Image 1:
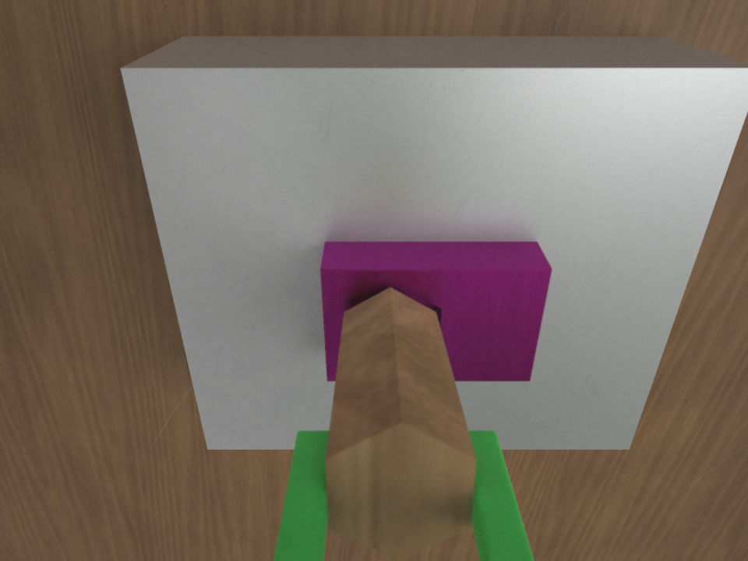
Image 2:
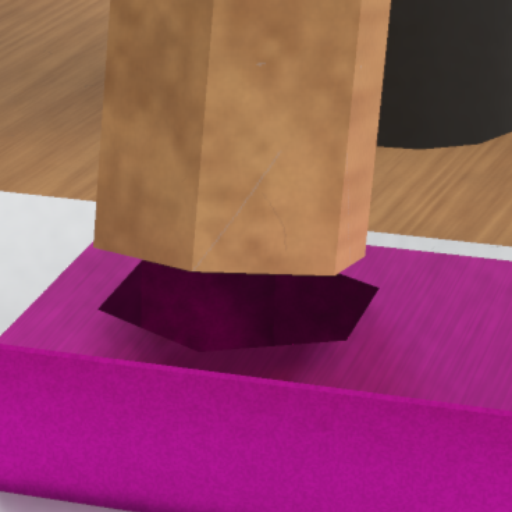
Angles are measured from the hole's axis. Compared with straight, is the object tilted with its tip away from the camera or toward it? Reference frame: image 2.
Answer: It's tilted with its tip toward the camera.

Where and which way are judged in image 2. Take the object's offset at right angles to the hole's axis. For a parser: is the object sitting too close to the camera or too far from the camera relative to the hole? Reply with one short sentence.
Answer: It is too far from the camera.

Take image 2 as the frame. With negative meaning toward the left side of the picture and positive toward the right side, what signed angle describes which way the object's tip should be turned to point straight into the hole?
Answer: +3°

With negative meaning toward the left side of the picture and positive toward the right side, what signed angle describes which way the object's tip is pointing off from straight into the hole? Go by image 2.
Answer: -3°

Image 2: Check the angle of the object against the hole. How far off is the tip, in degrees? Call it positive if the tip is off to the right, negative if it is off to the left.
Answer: -3°

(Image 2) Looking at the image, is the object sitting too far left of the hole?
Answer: Yes

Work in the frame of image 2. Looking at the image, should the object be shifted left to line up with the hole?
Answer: No
